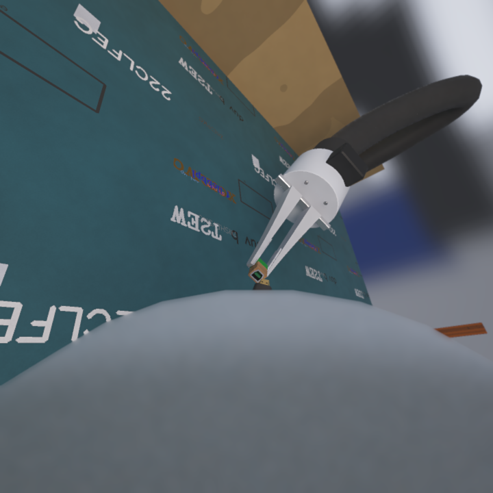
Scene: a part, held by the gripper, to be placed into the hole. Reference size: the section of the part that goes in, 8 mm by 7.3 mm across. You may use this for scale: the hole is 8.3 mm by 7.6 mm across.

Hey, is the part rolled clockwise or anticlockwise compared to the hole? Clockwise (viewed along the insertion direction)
anticlockwise

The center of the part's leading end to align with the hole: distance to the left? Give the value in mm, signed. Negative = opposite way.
+7

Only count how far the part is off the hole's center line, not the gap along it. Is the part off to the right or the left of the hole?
It's off to the right.

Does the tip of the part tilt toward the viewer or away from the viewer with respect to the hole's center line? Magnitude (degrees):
away, 1.2°

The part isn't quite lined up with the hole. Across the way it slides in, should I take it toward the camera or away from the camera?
away

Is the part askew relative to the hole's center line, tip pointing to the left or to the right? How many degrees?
right, 5.2°

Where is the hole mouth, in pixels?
[257, 275]

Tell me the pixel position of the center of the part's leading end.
[264, 283]

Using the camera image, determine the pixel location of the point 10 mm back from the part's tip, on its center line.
[262, 289]

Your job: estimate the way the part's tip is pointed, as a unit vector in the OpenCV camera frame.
[0.23, -0.27, 0.94]

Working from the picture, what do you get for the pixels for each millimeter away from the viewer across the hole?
1.0

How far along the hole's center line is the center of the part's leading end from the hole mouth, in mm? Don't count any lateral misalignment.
27 mm

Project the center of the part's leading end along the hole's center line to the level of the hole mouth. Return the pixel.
[266, 268]

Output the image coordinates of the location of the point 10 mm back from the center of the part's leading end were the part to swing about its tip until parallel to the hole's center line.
[263, 289]
